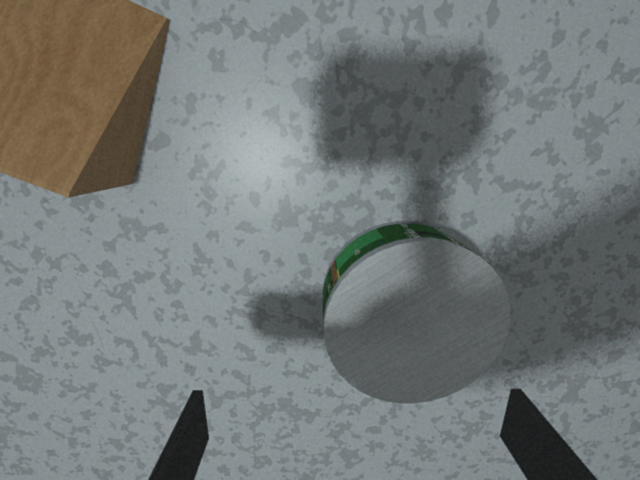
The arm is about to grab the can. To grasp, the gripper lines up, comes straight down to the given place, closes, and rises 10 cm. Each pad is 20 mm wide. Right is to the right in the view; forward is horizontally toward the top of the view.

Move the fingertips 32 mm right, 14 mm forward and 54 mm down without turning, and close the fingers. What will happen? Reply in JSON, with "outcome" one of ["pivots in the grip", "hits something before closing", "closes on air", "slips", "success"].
{"outcome": "success"}

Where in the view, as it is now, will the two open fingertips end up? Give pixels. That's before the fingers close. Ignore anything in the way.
(308, 297) and (509, 297)

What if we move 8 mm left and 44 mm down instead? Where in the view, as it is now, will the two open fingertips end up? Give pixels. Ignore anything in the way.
(221, 335) and (432, 334)

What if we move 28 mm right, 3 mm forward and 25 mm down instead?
(294, 355) and (536, 355)

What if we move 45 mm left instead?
(67, 416) and (369, 414)
